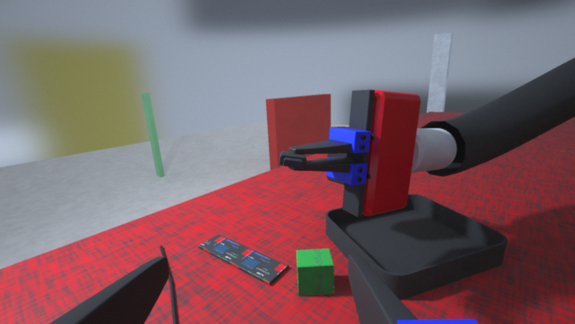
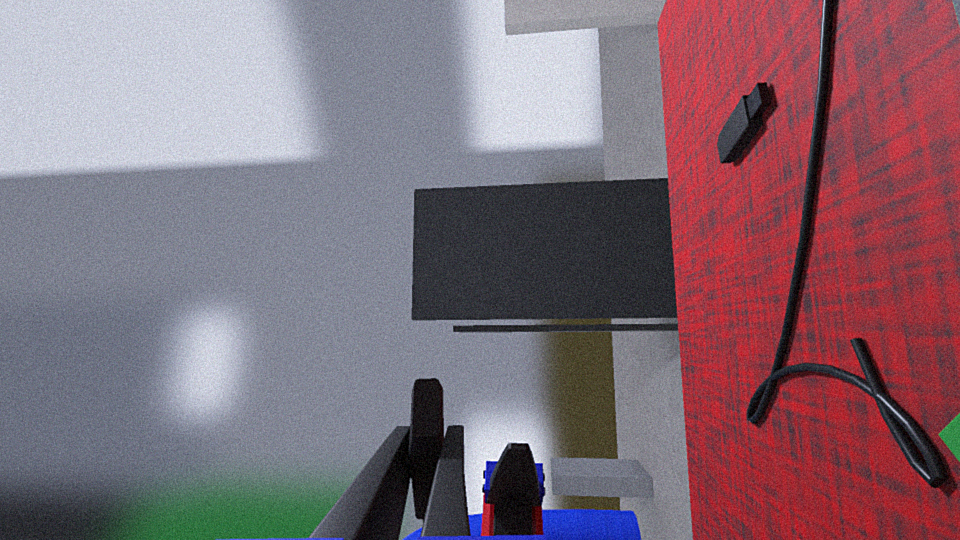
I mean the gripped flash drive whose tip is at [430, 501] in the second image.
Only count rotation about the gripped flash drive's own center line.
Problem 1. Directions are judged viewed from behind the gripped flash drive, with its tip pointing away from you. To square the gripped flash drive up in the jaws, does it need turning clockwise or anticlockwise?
Clockwise

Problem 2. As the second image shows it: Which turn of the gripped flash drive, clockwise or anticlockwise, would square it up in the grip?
Clockwise

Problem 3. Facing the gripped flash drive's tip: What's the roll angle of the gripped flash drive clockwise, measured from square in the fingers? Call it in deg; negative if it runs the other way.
5
